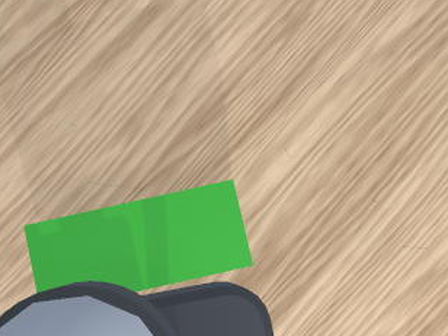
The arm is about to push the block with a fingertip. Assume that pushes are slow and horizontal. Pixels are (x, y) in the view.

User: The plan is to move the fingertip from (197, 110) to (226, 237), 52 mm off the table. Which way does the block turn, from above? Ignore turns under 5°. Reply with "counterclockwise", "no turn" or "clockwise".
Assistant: clockwise

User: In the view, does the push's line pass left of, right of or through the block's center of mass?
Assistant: Right of it

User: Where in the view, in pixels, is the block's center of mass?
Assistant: (141, 246)

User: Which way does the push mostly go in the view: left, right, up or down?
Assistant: down
